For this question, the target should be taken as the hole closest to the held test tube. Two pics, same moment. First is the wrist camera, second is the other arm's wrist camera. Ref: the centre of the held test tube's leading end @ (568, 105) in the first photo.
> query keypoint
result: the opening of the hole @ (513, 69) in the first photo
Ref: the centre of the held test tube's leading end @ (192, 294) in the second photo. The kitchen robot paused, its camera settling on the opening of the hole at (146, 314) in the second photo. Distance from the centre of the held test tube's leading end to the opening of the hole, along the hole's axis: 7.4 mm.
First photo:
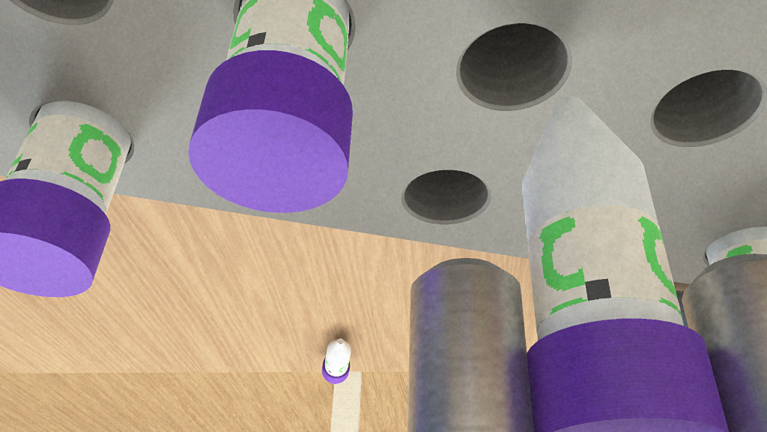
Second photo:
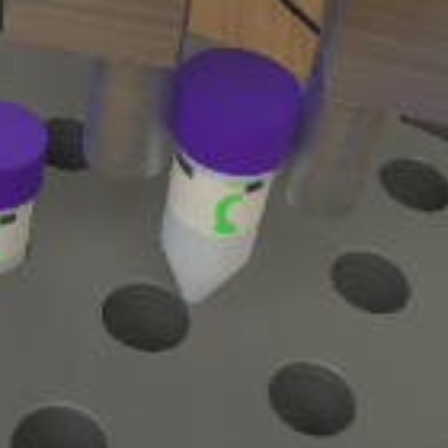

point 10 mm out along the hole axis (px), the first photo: (520, 121)
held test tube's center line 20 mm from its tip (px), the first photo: (590, 230)
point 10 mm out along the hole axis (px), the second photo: (155, 274)
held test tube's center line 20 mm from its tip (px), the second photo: (213, 208)
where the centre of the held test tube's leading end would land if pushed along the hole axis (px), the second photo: (184, 323)
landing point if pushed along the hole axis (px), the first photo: (561, 68)
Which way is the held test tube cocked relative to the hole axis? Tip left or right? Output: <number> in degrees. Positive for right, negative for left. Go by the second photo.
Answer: +1
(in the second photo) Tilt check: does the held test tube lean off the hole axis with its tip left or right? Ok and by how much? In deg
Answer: 1 degree right
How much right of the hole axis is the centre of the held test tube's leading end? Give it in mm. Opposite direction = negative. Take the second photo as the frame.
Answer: +6.6
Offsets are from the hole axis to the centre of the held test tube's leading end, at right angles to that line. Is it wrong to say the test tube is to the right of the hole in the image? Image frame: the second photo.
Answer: No
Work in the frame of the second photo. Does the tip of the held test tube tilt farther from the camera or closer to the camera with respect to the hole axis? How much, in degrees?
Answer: 1 degree farther
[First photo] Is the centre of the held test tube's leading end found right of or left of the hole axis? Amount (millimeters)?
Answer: 6.4 mm right
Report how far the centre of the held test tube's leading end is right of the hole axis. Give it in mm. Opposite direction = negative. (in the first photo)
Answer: +6.4
